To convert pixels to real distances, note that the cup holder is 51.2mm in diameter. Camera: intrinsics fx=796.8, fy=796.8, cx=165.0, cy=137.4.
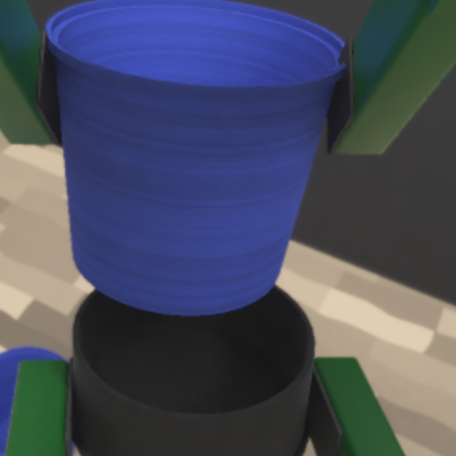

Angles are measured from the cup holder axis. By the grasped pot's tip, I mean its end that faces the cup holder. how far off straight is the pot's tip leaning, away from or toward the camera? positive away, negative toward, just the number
-2°
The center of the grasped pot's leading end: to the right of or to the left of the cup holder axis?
left
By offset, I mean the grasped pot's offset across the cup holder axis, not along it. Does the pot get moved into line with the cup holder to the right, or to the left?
right
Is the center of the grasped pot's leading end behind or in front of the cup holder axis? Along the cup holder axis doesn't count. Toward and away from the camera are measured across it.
behind
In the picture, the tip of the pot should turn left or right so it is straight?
right
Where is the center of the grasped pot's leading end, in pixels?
[176, 251]
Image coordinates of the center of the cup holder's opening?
[193, 328]
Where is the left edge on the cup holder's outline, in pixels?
[79, 321]
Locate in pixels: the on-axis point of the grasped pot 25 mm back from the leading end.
[186, 154]
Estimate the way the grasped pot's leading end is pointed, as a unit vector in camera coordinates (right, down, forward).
[-0.08, 0.91, 0.41]
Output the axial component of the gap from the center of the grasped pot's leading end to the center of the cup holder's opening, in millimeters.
11.5
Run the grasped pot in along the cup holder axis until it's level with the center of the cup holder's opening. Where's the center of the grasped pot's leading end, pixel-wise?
[174, 292]
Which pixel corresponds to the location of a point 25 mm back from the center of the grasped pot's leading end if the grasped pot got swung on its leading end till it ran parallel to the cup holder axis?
[180, 155]
